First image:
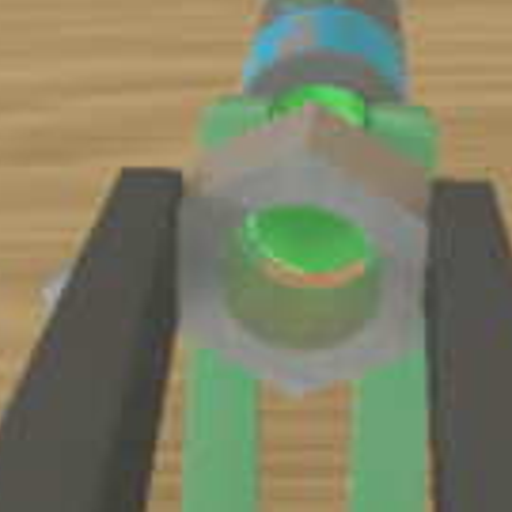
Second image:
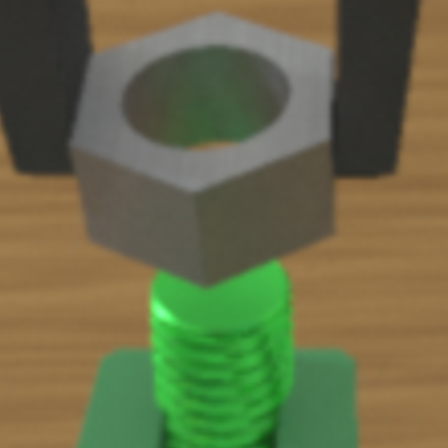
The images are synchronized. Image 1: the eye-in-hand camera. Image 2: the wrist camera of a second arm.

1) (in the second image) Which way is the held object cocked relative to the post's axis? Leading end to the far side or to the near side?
far side
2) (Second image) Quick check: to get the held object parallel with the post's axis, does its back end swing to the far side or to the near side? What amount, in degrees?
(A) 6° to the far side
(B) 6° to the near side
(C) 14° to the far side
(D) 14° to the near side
A
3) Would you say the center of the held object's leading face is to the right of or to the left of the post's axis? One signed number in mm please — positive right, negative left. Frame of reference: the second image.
0.1
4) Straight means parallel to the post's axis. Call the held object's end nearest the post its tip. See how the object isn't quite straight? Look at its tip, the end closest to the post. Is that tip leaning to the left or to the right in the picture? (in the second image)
Right
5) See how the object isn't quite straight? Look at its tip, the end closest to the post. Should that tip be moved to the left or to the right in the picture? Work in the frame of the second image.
Left
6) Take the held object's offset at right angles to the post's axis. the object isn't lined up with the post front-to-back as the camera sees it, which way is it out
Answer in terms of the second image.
back, away from the camera
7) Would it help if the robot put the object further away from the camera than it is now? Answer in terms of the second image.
No
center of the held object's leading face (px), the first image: (311, 220)
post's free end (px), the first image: (314, 214)
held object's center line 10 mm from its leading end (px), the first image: (300, 278)
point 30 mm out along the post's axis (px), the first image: (302, 360)
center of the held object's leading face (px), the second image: (218, 194)
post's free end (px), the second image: (220, 284)
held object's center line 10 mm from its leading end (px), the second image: (206, 97)
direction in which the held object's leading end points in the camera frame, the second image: [0.00, 0.79, 0.62]
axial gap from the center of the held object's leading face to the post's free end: 7.6 mm
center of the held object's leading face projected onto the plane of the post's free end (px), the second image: (221, 268)
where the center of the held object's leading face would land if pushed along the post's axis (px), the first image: (314, 190)
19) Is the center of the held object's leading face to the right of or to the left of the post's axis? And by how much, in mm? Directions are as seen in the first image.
left, 0.2 mm
